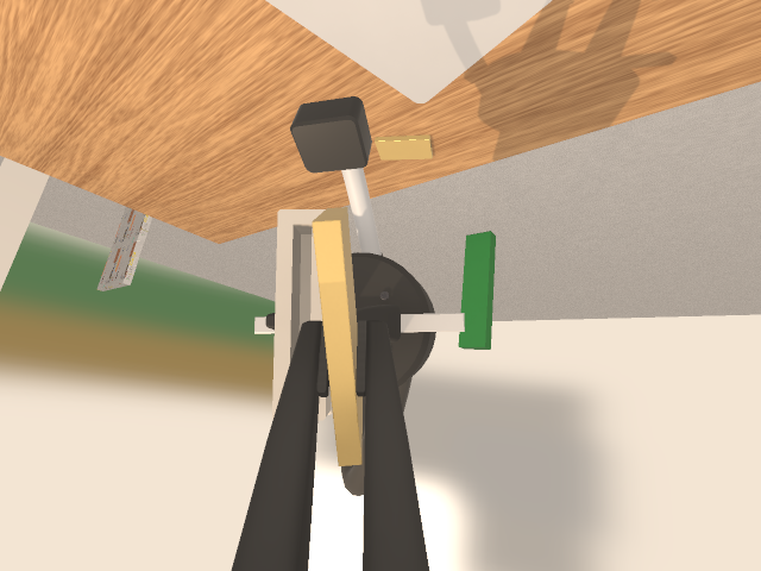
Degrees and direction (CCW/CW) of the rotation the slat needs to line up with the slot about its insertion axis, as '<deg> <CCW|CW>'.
3 CW

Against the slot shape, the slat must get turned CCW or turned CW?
CW

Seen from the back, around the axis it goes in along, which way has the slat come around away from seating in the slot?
Counterclockwise

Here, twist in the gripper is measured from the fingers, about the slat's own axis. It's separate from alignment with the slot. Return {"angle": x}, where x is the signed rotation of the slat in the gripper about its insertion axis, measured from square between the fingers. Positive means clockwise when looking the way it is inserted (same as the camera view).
{"angle": -3}

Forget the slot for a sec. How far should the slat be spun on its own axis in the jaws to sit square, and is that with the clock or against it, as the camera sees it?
3 degrees with the clock

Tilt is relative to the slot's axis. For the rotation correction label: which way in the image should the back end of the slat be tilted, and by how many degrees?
Left, 2°

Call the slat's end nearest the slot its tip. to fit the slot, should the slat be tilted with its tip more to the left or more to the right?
right

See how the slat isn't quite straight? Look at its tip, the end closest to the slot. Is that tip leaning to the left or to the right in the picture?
Left

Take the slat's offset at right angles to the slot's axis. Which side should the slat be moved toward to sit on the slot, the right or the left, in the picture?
left

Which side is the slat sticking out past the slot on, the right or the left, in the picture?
right

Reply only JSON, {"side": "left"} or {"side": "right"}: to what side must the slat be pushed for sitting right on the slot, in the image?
{"side": "left"}

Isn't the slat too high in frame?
Yes

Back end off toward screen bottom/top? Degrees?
Toward screen bottom, 23°

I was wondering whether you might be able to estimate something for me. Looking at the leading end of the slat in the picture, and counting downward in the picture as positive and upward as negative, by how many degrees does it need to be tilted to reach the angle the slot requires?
+23°
